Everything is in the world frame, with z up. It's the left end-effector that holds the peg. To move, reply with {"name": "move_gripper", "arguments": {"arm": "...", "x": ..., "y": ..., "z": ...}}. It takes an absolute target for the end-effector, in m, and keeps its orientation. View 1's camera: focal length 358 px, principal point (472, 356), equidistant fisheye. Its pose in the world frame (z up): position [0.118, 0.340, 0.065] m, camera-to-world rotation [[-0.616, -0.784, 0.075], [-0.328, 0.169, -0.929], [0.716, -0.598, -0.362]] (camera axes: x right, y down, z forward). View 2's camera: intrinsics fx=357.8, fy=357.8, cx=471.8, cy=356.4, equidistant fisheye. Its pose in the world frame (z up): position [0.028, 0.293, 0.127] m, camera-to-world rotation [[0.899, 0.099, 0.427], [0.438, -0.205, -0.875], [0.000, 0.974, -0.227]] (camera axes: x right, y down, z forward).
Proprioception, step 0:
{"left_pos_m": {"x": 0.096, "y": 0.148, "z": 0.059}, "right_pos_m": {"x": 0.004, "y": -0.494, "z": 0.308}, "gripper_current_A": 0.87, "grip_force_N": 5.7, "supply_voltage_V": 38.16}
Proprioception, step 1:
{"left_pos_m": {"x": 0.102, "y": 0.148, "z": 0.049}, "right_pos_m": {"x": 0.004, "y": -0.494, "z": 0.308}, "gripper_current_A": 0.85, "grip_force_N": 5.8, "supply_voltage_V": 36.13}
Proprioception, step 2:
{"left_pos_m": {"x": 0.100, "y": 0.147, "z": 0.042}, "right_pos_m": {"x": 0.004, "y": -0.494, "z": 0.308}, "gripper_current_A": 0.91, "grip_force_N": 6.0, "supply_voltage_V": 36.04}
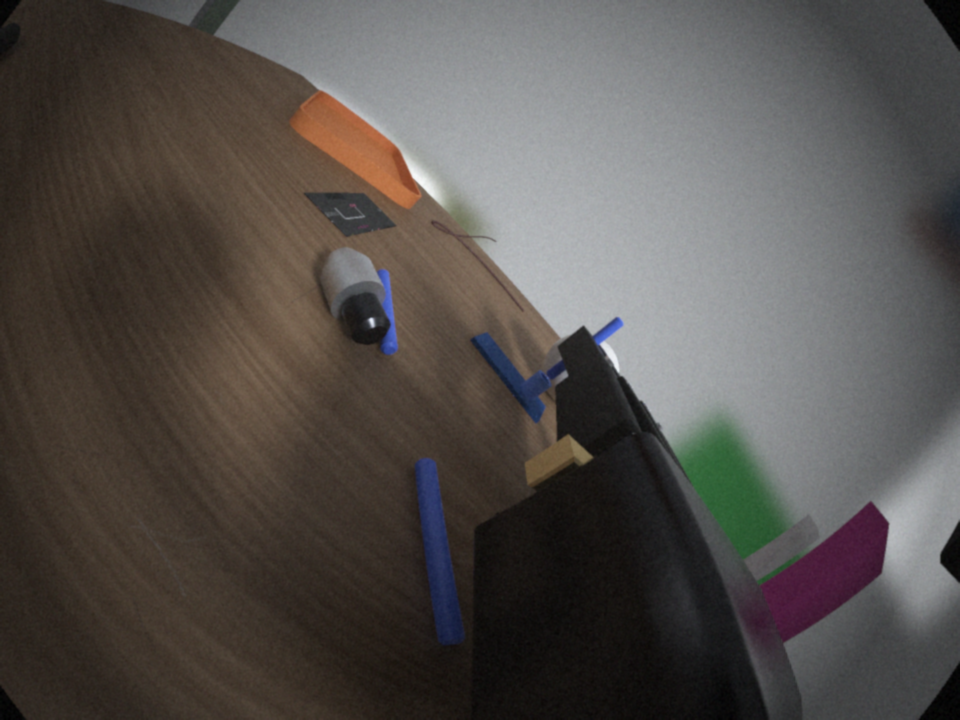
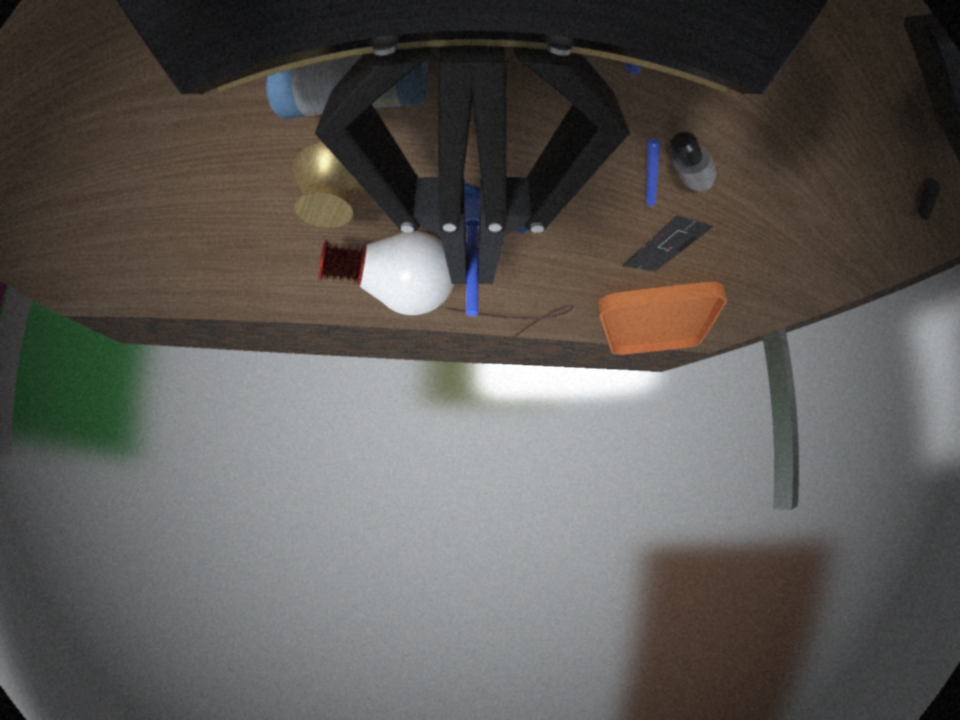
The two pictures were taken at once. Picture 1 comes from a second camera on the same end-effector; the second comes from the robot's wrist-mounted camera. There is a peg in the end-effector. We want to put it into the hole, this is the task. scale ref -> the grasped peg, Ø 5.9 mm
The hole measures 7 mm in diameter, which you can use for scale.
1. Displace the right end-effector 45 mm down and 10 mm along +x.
{"name": "move_gripper", "arguments": {"arm": "right", "x": 0.014, "y": -0.494, "z": 0.263}}

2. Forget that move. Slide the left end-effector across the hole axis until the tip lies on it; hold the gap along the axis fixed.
{"name": "move_gripper", "arguments": {"arm": "left", "x": 0.100, "y": 0.147, "z": 0.042}}

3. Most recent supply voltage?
36.04 V
